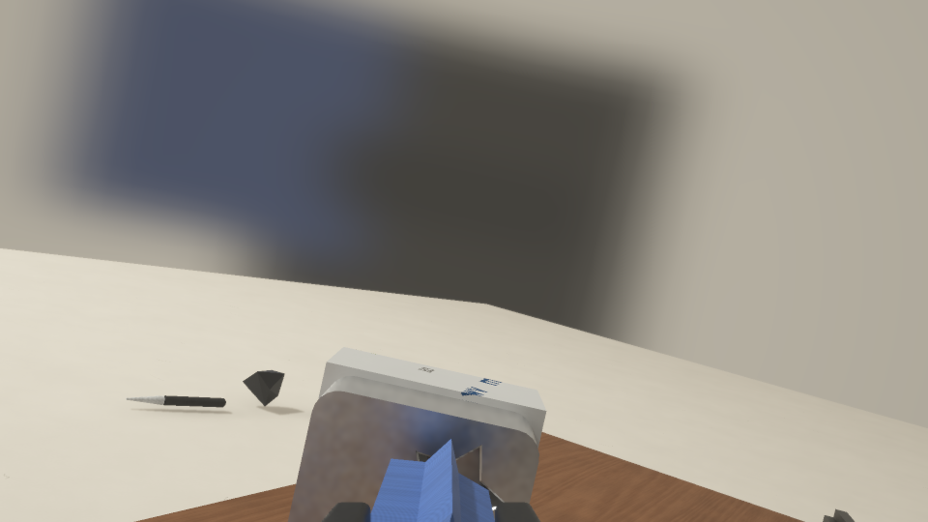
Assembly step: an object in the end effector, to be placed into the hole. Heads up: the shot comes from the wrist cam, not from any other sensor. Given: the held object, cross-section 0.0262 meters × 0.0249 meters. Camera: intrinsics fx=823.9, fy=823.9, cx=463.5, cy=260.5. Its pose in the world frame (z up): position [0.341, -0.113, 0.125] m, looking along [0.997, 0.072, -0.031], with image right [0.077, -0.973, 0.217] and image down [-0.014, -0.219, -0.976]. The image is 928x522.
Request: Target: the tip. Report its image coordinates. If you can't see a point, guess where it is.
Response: (434, 489)
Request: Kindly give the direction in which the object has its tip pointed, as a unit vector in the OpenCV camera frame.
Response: [-0.02, 0.05, 1.00]
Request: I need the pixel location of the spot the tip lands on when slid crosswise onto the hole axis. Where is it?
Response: (451, 509)
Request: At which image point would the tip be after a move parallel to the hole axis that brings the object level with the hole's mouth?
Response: (436, 473)
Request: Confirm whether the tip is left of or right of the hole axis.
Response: left
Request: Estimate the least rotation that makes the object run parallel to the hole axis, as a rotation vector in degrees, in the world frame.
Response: [0, -5, 0]
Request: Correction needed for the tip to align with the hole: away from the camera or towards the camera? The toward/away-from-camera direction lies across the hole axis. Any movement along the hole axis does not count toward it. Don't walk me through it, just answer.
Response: away
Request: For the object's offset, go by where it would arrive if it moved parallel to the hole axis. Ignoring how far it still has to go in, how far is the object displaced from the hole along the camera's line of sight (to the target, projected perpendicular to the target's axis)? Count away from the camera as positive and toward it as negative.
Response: -4.8 mm
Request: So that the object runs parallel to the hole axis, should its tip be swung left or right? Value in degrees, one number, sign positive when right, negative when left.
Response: 1.0
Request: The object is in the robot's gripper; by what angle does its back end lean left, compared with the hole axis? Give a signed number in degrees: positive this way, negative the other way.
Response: -1.0
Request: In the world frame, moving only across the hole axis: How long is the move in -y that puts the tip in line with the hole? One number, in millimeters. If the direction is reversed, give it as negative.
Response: 5.5
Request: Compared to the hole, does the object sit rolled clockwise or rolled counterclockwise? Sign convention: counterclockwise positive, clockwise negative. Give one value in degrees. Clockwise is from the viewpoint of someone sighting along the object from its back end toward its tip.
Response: 12.6
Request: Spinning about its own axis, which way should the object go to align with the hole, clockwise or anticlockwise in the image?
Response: It should go clockwise.
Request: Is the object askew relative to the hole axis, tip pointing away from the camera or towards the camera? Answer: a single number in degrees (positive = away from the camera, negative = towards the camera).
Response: 4.6
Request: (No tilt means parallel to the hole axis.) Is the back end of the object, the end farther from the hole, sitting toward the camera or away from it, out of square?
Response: Toward the camera
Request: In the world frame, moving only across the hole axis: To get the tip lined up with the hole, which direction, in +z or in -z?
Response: -z
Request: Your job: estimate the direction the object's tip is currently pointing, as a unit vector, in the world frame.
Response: [0.99, 0.08, -0.08]
